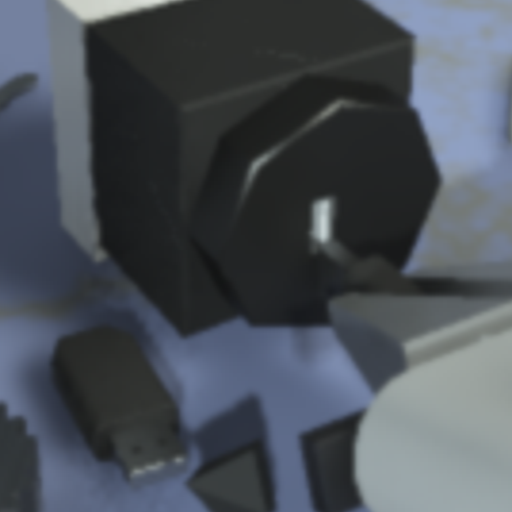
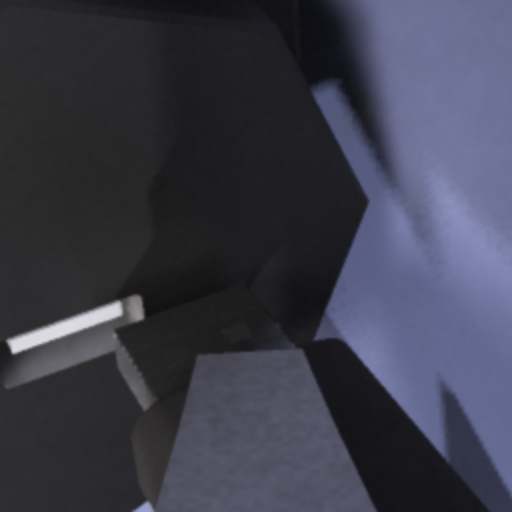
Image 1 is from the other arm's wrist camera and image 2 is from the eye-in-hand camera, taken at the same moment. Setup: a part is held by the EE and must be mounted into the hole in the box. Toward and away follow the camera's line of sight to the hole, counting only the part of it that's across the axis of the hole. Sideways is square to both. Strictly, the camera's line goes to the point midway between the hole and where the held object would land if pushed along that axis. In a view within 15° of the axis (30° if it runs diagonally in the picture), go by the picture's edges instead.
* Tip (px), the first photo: (325, 265)
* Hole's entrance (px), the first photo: (322, 225)
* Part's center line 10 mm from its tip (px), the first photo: (354, 290)
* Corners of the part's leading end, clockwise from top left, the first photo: (317, 245), (335, 238), (333, 285), (315, 292)
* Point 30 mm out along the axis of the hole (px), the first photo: (409, 302)
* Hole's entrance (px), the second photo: (72, 341)
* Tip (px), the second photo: (181, 324)
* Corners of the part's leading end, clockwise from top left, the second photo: (110, 328), (244, 280), (248, 321), (117, 369)
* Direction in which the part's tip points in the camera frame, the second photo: [-0.43, -0.53, 0.73]
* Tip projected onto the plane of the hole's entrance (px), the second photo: (171, 310)
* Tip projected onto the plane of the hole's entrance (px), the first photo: (319, 260)
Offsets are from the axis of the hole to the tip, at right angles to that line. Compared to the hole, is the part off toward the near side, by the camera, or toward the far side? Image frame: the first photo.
Toward the far side, 6.6 mm.
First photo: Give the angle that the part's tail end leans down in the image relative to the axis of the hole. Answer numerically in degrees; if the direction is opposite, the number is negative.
-2
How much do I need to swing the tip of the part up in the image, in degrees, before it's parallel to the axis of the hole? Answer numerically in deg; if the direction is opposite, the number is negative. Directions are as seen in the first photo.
2
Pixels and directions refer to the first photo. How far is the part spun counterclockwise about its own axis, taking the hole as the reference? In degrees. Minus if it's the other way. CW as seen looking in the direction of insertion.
0
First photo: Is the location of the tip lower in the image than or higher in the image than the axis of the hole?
Lower
